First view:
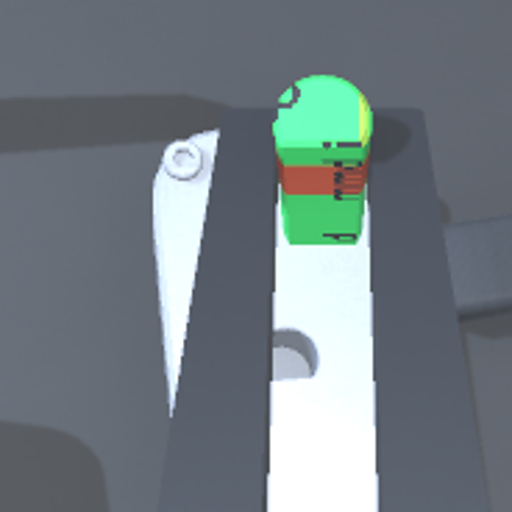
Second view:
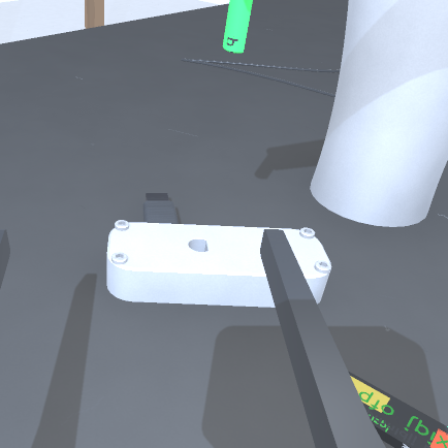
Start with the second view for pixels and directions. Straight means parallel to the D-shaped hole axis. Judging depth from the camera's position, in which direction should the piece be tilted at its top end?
Away from the camera's position
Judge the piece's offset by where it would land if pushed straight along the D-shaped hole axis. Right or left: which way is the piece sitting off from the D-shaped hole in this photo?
right
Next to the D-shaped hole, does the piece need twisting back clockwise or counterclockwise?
counterclockwise
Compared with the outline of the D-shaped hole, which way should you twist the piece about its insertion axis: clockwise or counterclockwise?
Twist it counterclockwise.
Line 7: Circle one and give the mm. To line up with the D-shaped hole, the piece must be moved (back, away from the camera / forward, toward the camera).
Back, away from the camera, 2.3 mm
